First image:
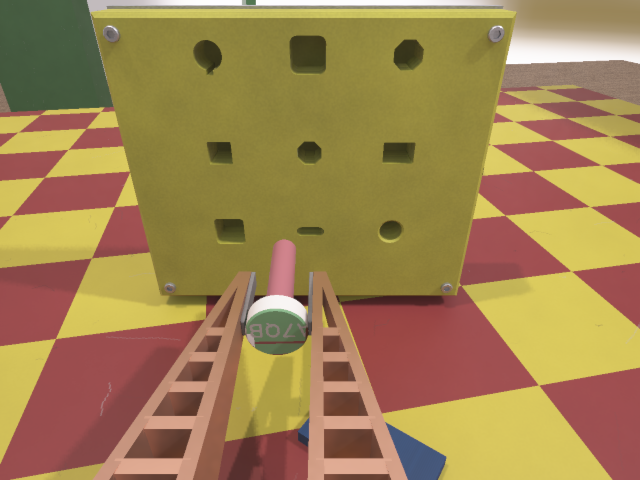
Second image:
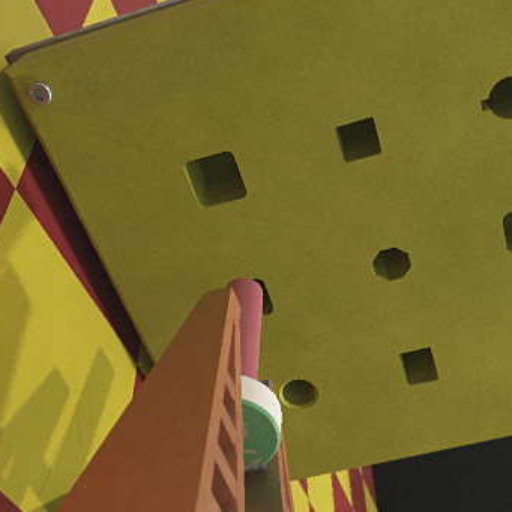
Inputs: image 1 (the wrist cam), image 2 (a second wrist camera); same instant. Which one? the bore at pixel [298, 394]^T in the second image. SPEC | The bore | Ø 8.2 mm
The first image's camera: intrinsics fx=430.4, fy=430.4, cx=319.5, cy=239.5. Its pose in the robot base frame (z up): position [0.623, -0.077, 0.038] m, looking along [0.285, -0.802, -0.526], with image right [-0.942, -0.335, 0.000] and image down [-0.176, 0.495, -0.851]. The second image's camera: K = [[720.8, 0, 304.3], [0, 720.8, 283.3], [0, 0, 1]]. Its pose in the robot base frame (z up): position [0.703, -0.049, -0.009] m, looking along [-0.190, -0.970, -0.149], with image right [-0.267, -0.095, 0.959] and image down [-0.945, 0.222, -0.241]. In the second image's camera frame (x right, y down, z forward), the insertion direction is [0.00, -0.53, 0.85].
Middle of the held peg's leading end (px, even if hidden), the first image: (284, 248)
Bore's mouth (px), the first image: (390, 231)
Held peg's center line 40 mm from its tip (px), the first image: (277, 328)
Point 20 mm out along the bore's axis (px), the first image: (399, 262)
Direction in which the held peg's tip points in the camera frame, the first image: [-0.02, -0.52, 0.85]
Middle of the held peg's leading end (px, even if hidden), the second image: (244, 291)
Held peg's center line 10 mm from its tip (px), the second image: (240, 320)
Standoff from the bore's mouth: 11 mm
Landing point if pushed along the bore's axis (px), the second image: (247, 265)
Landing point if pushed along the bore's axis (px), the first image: (286, 232)
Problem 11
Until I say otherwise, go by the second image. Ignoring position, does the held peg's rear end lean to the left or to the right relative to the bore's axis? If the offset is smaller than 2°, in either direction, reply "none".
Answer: none
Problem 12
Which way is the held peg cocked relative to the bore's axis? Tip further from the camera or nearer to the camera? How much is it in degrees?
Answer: Nearer, 1°
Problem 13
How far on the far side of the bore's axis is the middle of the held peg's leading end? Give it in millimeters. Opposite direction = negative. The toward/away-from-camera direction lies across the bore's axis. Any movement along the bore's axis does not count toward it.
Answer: -36
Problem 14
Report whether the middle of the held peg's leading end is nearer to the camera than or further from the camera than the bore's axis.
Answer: Nearer
